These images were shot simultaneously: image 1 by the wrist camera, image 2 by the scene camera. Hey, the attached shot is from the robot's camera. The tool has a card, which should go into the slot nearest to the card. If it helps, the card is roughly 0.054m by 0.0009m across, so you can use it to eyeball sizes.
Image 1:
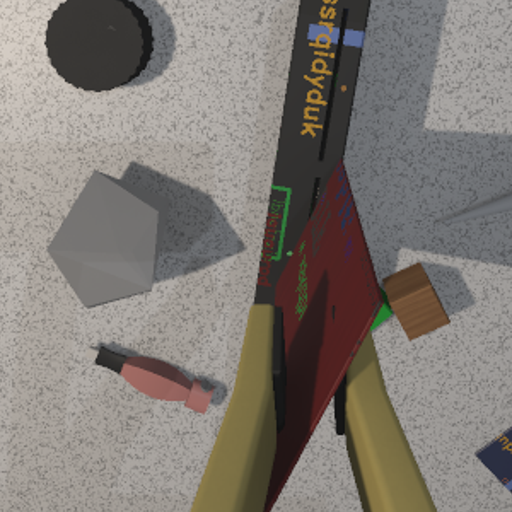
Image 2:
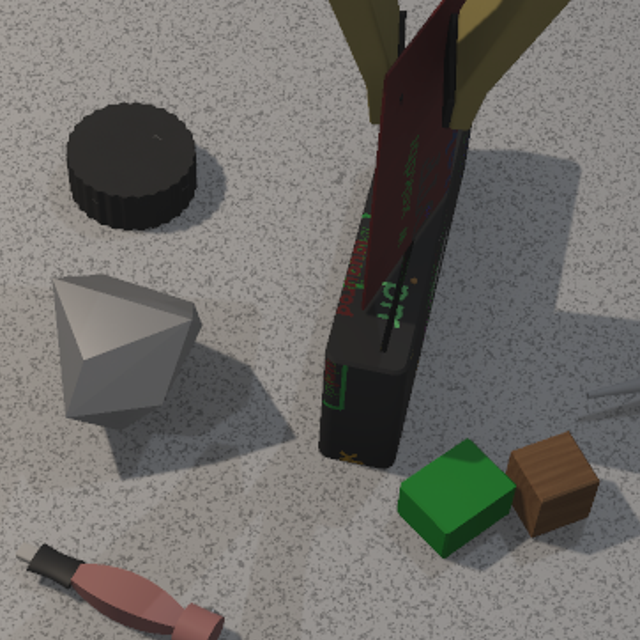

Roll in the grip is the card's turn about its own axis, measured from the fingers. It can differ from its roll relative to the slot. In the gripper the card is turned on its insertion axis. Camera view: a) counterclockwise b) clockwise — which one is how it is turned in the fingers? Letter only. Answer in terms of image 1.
b
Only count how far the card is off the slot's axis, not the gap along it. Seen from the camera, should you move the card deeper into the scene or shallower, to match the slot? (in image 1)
Deeper
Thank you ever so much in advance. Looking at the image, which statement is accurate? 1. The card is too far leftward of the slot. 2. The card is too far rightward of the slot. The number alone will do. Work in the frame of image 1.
2
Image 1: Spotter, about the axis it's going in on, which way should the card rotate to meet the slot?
Counterclockwise
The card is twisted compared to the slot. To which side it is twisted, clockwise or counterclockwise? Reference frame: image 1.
Clockwise
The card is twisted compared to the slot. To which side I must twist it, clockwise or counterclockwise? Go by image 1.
Counterclockwise
